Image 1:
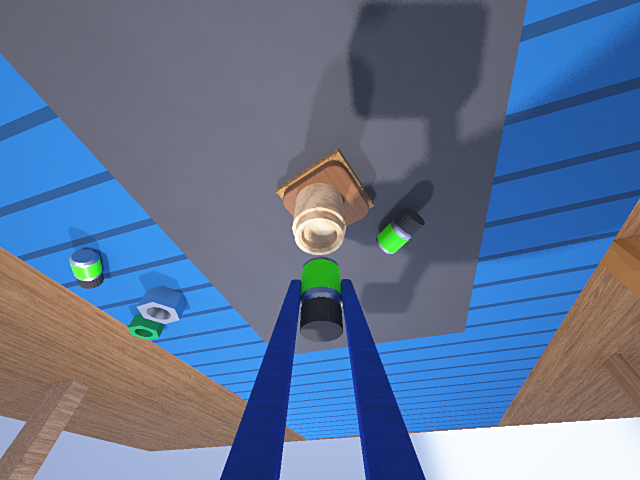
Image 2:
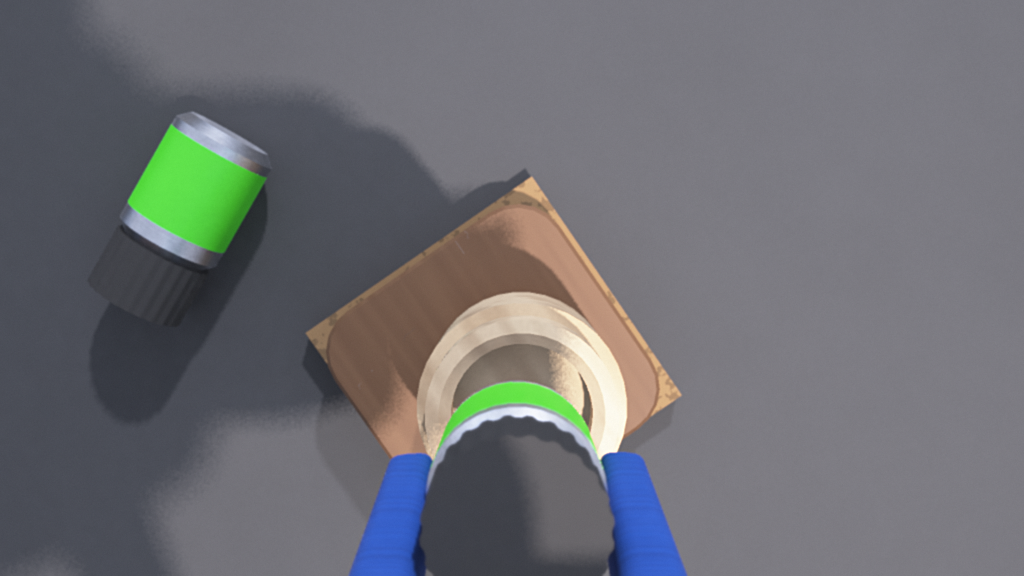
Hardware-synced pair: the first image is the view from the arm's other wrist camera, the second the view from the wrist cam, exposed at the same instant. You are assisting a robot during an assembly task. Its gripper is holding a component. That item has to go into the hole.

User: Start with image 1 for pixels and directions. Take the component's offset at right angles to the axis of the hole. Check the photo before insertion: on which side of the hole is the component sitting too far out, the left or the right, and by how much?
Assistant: The right, 1 mm
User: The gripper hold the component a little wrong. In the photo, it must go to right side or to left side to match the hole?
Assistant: Left side
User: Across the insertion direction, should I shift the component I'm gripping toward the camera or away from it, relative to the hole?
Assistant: I should shift it away from the camera.
